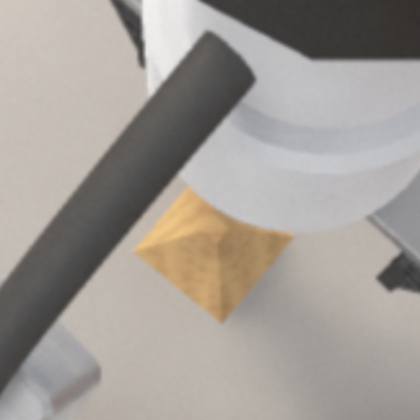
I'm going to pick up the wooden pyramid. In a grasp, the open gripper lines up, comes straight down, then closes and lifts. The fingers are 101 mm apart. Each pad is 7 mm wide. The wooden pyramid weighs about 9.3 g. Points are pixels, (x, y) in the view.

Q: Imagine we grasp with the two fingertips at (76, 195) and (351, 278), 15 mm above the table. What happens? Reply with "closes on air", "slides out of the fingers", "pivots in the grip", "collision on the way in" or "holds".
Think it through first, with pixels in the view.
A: Way in: clear.
The fingers overlap it by 7 mm from their tips.
They meet a corner or a slope.
That's too steep for friction to hold.
Answer: slides out of the fingers
